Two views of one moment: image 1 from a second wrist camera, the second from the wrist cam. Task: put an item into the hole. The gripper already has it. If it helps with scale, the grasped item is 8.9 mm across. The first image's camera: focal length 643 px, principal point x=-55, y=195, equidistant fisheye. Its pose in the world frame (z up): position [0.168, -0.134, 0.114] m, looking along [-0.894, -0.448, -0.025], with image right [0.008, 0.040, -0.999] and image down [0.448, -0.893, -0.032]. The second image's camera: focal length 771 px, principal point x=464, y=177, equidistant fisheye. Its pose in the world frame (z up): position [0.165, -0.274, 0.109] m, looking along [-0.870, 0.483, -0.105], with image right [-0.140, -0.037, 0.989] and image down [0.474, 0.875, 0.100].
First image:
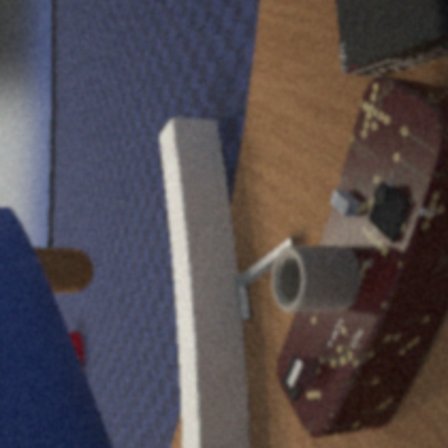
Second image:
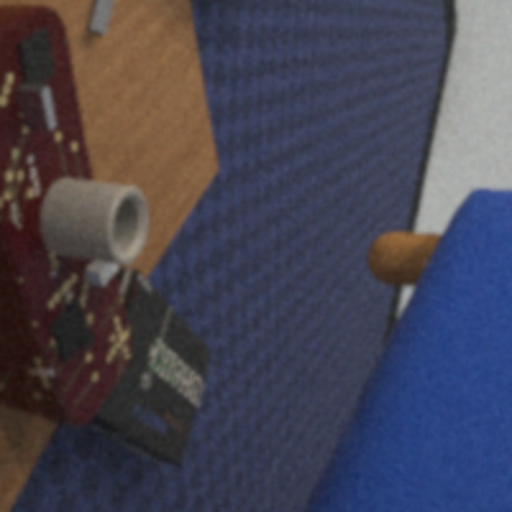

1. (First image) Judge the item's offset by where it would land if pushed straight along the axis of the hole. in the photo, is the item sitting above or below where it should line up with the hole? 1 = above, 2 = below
1
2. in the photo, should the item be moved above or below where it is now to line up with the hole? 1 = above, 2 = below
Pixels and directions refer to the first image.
2
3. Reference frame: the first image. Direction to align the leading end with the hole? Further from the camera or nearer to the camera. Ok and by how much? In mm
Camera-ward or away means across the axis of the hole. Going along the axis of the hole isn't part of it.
0.7 mm nearer
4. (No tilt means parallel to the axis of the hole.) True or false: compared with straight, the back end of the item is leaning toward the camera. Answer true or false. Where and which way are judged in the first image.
false
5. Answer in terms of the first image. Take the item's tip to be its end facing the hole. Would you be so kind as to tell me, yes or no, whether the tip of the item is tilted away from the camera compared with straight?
No
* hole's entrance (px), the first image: x=287, y=279
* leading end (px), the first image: x=93, y=271
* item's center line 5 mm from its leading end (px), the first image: x=68, y=270
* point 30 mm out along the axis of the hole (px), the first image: x=161, y=280
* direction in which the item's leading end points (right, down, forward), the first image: [1.00, 0.04, -0.06]
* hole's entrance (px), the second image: x=130, y=226
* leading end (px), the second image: x=368, y=257
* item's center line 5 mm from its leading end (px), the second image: x=398, y=259
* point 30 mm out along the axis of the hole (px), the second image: x=284, y=247
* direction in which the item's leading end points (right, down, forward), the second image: [-1.00, -0.04, 0.06]
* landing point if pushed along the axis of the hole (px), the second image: x=135, y=226
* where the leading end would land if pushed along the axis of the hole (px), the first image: x=285, y=271
